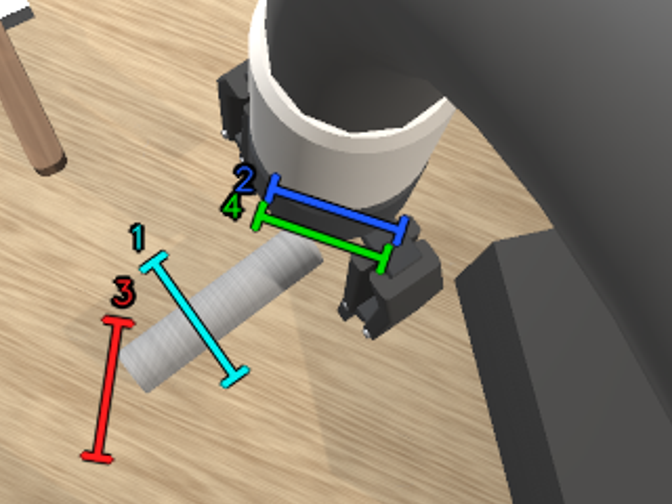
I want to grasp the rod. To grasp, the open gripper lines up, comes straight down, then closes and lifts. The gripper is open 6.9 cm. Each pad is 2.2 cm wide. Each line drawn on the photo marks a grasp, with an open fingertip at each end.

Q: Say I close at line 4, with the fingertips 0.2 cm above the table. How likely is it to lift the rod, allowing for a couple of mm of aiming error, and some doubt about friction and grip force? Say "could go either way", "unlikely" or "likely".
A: unlikely
